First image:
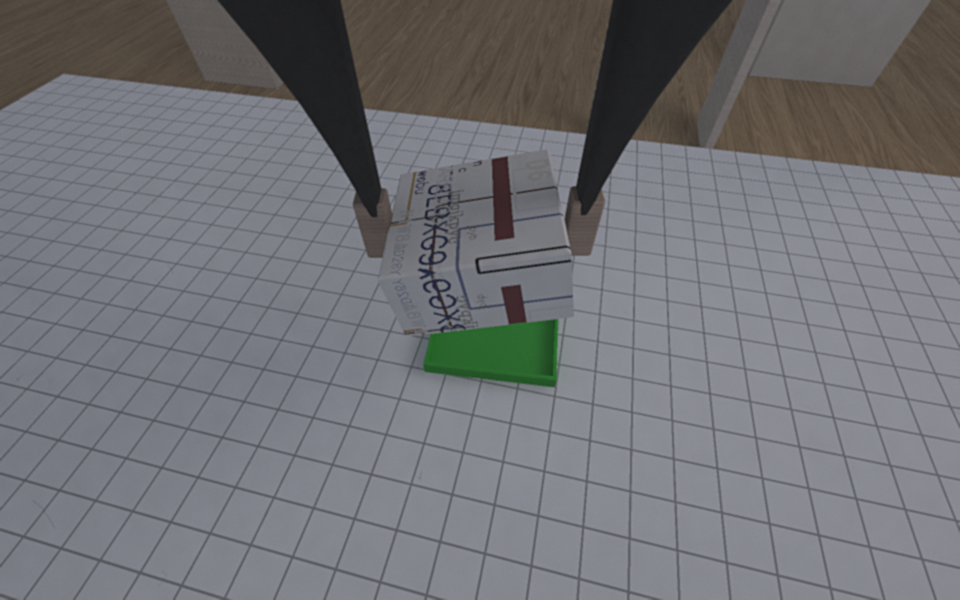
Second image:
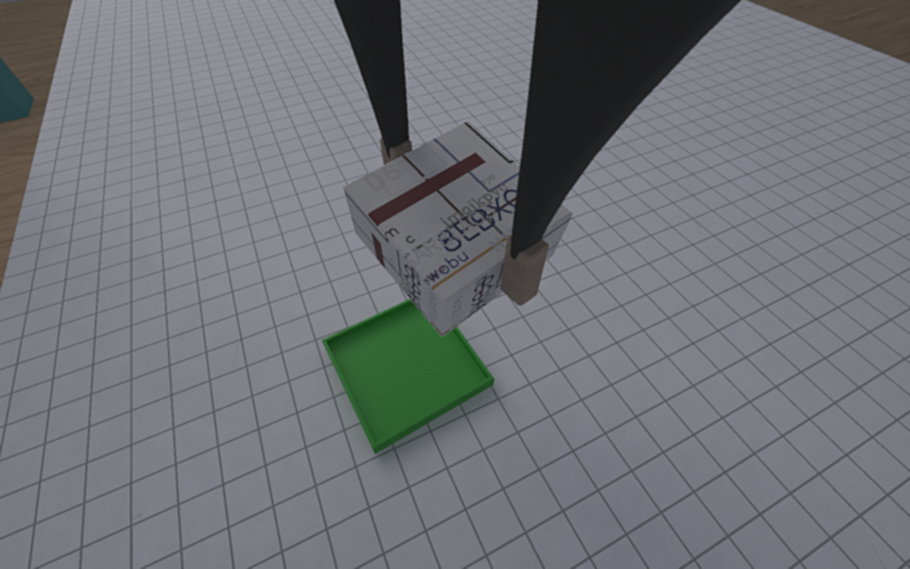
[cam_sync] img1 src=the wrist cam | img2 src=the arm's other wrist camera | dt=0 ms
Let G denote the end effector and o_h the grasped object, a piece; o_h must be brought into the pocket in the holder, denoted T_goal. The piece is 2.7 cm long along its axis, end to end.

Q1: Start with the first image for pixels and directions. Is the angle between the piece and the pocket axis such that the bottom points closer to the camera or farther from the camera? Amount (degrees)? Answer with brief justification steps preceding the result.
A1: Bottom at [487, 269]
20 mm back along its center line: [476, 224]
If it were straight, that would be at [487, 226]
The difference has a component of 2.5 px farther from the camera
At about 2.17 px/mm, that's 2.5 / 2.17 = 1.2 mm
Its tail end leans asin(1.2 / 20) = 3° that way, so its bottom points closer to the camera
=> closer, 3°
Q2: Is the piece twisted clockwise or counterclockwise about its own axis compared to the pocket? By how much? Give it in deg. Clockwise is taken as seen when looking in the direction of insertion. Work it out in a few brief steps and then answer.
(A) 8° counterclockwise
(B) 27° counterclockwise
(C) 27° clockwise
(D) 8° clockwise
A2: Across its bottom, its midline runs from [416, 279] to [560, 259]
Matched to the pocket, that would run from [418, 272] to [561, 267]
So it's rolled about 8° counterclockwise
=> A
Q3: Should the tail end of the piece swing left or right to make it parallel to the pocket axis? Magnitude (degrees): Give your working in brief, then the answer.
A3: Bottom at [487, 269]
20 mm back along its center line: [476, 224]
If it were straight, that would be at [487, 226]
The difference has a component of 11.5 px left
At about 3.21 px/mm, that's 11.5 / 3.21 = 3.6 mm
Its tail end leans asin(3.6 / 20) = 10° that way, so its bottom points right
=> right, 10°
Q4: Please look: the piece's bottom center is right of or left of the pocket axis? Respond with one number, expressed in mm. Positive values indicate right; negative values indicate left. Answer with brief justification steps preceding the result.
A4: Bottom at [487, 269], pocket at [496, 318]
Gap along the axis ≈ 64.0 mm
Pushed straight in, it lands at [486, 363]
Its miss has a component of 9.1 px left
Scale that way ≈ 2.09 px/mm
Offset = 9.1 / 2.09 = 4.4 mm
=> -4.4
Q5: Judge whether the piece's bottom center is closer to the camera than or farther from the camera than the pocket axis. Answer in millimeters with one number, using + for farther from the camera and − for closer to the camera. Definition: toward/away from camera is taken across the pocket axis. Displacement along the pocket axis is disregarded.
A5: -26.2
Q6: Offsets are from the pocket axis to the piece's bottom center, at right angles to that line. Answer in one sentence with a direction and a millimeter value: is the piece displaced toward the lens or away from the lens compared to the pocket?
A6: It is displaced 26.2 mm toward the lens.
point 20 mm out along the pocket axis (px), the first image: [497, 292]
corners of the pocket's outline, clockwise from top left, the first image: [449, 269], [556, 280], [552, 376], [427, 361]
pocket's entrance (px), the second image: [404, 358]
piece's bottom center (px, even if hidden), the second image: [453, 245]
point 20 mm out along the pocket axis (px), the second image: [400, 336]
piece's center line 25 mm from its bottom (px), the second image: [457, 202]
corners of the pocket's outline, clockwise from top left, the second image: [325, 340], [428, 292], [489, 377], [374, 443]
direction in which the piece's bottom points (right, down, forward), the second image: [-0.05, 0.47, 0.88]
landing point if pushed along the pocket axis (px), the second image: [454, 336]
